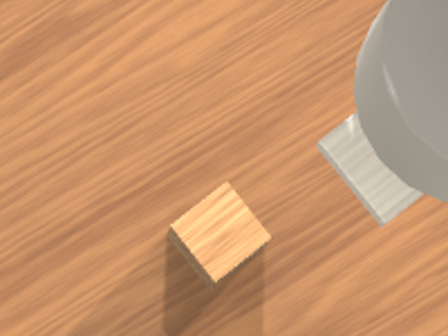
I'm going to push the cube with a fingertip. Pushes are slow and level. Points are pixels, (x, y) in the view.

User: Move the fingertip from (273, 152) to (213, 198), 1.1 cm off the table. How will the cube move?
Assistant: It slides, and turns counterclockwise by about 15° (seen from above).
